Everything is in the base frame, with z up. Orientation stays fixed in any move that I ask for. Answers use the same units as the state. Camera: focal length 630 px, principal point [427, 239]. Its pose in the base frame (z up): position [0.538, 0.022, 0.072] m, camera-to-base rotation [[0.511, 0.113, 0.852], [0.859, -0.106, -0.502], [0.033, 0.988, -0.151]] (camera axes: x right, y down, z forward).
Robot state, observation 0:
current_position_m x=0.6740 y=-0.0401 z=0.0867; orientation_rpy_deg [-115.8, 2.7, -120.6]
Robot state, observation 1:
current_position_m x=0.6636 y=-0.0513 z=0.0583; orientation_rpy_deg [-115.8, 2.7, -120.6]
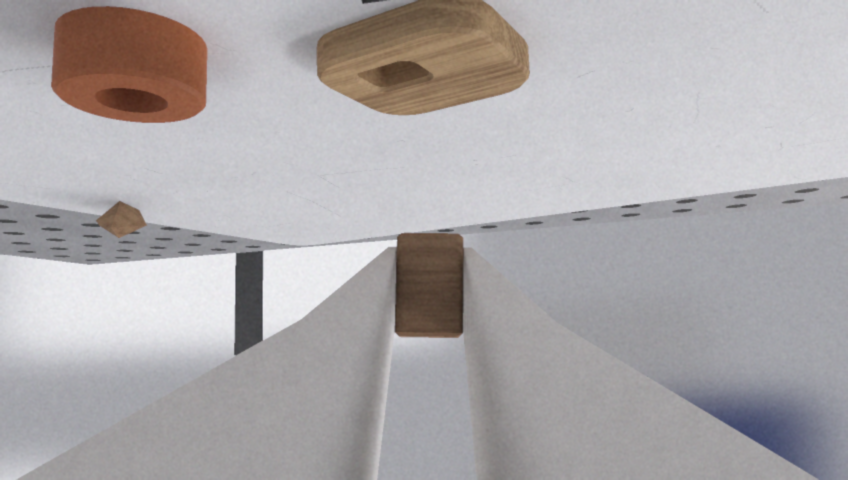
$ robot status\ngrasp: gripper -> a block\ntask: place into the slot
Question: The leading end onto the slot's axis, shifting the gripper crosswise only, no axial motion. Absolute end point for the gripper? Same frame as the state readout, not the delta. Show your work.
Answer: Now at x=0.6636 y=-0.0513 z=0.0583
Move by x=0.0041 y=-0.0114 z=0.0000
x: 0.6636 + 0.0041 = 0.6677
y: -0.0513 - 0.0114 = -0.0627
z: 0.0583 + 0.0000 = 0.0583
Answer: x=0.6677 y=-0.0627 z=0.0583

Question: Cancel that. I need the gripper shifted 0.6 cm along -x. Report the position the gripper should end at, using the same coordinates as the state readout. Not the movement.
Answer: x=0.6576 y=-0.0513 z=0.0583

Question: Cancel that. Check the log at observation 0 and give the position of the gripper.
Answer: x=0.6740 y=-0.0401 z=0.0867

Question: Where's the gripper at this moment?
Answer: x=0.6636 y=-0.0513 z=0.0583
